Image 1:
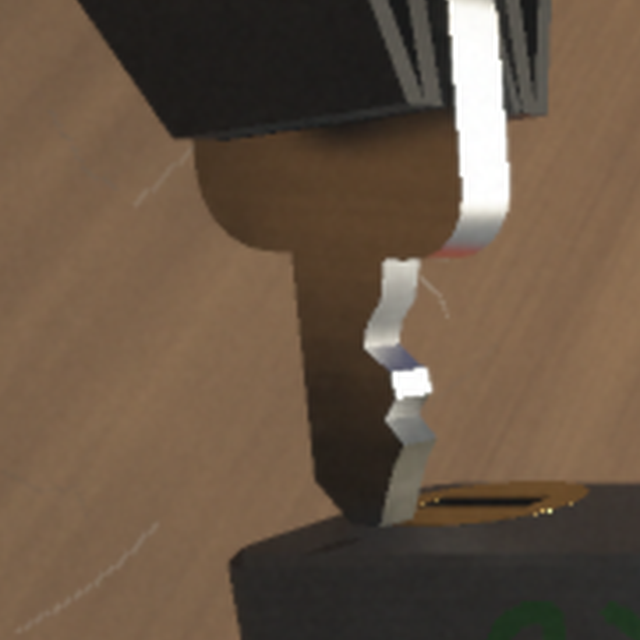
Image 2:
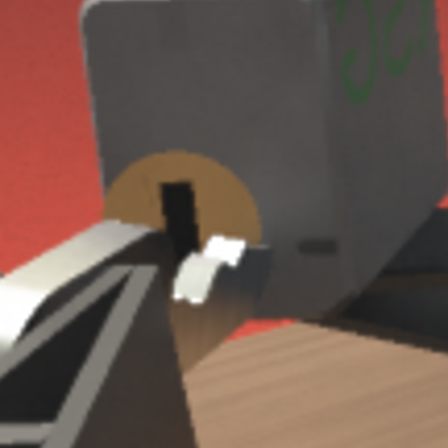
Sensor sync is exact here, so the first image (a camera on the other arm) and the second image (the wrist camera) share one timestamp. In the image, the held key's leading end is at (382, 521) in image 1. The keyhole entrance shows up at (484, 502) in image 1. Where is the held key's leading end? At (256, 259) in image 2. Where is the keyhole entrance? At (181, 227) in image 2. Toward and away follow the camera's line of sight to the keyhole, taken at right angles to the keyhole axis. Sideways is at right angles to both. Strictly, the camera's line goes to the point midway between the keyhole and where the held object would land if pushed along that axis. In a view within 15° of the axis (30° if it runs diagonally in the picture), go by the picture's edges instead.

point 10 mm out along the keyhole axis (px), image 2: (123, 270)
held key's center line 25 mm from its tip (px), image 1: (351, 180)
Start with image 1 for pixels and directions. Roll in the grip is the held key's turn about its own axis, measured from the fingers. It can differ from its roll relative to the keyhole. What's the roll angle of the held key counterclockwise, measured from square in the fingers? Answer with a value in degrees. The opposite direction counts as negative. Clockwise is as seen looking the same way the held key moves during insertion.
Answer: -11
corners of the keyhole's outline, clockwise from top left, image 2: (158, 182), (192, 180), (204, 272), (170, 273)
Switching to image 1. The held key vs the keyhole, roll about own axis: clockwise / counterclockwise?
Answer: clockwise
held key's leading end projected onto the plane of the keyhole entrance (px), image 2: (257, 258)
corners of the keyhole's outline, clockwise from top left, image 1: (416, 507), (443, 497), (551, 497), (527, 507)
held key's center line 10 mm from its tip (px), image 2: (204, 299)
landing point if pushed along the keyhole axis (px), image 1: (383, 524)
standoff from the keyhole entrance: 0.2 mm
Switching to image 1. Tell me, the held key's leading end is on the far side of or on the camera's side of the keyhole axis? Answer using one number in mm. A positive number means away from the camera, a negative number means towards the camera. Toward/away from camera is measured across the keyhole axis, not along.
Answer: -3.3
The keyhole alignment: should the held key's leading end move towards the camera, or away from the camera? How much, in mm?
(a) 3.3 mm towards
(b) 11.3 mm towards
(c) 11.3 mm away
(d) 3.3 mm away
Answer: d
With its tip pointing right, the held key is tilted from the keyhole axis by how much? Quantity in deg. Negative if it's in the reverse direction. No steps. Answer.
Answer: -2
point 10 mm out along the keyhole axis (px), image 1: (468, 378)
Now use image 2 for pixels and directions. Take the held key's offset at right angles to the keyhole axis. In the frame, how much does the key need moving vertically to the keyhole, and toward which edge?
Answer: 6.5 mm, toward the top edge
